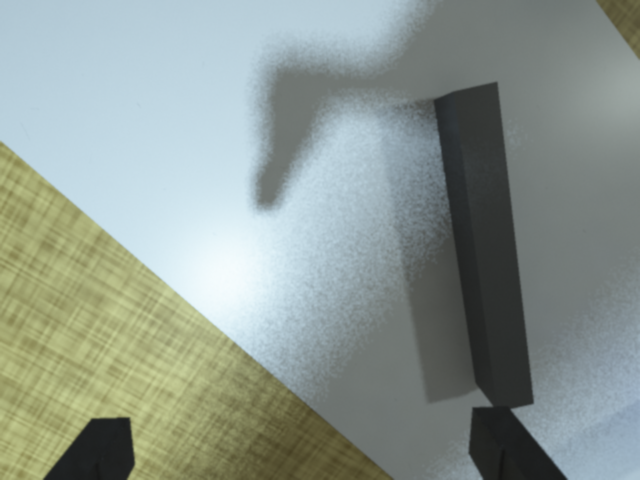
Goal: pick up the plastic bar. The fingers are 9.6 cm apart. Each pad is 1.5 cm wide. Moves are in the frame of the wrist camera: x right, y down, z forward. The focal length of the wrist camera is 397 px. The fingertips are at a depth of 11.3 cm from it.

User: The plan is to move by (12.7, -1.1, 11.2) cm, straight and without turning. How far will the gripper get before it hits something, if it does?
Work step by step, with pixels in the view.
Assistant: Path of the gripper's tip: (304, 435) to (536, 318)
Height above the table: 13.8 cm to 3.2 cm
Nothing is in the way.
Answer: All the way

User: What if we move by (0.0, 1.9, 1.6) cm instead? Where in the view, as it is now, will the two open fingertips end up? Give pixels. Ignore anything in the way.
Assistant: (157, 473) and (451, 463)

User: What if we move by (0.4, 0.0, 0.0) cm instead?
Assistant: (148, 440) and (484, 430)
